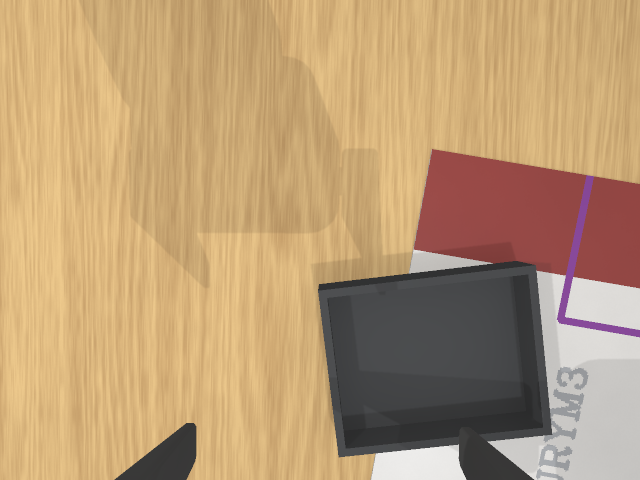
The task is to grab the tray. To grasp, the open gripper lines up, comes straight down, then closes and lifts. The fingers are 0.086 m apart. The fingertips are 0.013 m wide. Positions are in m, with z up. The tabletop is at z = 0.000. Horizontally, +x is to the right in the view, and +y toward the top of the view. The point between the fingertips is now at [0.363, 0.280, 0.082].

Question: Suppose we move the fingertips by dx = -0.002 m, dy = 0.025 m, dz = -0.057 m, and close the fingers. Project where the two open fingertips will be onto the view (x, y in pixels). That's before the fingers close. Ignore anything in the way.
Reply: [232, 321] and [415, 323]

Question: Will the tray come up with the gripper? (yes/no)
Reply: no
